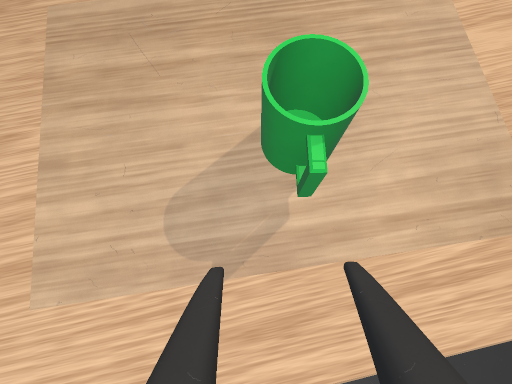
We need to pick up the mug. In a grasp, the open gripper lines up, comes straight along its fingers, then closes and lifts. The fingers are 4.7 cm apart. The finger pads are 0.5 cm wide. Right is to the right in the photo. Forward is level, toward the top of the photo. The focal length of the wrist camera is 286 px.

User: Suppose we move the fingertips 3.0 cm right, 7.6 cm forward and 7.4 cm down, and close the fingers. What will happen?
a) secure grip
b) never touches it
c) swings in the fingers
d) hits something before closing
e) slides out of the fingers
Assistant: a
